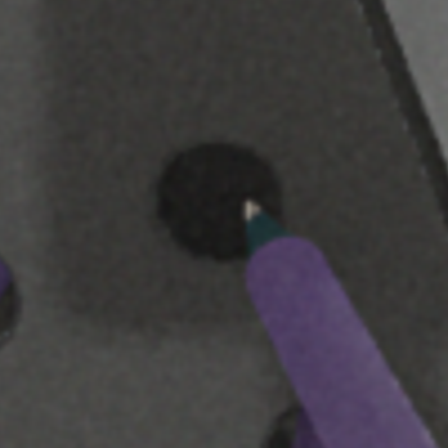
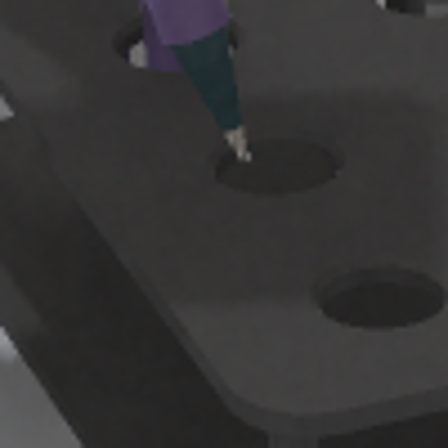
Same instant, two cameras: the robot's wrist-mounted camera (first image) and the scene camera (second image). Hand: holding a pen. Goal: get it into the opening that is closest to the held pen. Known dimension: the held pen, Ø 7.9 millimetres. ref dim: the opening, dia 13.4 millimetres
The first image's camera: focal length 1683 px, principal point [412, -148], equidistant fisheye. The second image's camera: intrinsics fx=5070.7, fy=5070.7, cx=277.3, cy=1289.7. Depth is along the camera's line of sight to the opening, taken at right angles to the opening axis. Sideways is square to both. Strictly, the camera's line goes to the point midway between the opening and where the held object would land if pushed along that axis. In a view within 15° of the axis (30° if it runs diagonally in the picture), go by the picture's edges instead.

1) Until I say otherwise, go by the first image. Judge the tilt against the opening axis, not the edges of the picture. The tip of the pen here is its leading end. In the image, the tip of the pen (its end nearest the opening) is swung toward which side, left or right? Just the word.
left
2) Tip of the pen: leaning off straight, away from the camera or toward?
Toward
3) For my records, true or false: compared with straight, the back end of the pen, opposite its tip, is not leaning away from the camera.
False
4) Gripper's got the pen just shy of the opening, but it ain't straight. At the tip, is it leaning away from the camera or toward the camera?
Toward
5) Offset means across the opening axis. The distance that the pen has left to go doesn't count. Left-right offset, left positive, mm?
-3.1 mm
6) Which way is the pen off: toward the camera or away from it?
Toward the camera, 1.4 mm.
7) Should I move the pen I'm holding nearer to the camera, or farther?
I should move it farther.
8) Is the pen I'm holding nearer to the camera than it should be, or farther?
It's nearer than it should be.
